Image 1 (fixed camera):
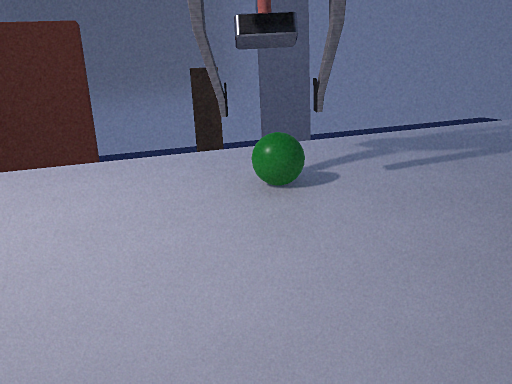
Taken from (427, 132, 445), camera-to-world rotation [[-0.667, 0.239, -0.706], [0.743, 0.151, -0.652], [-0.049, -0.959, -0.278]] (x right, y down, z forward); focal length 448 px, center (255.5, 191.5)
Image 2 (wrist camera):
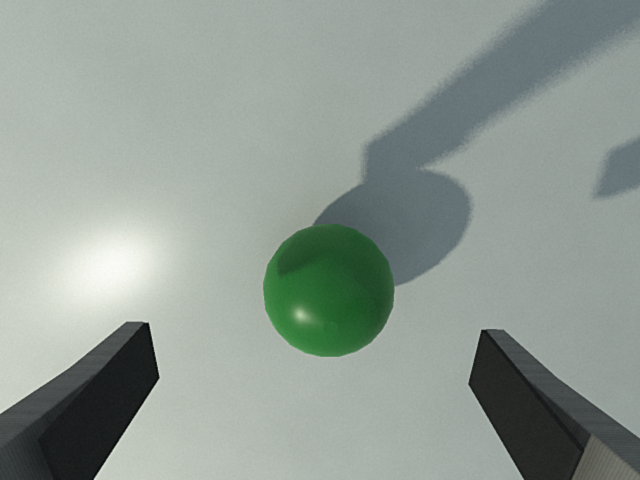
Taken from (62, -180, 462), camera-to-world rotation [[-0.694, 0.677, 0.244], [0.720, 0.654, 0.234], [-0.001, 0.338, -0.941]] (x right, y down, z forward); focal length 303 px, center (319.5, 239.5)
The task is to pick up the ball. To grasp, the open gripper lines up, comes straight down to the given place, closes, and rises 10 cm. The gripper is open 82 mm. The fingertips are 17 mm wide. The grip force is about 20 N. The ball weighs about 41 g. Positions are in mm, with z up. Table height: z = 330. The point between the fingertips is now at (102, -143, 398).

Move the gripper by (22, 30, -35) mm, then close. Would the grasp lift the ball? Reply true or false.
false
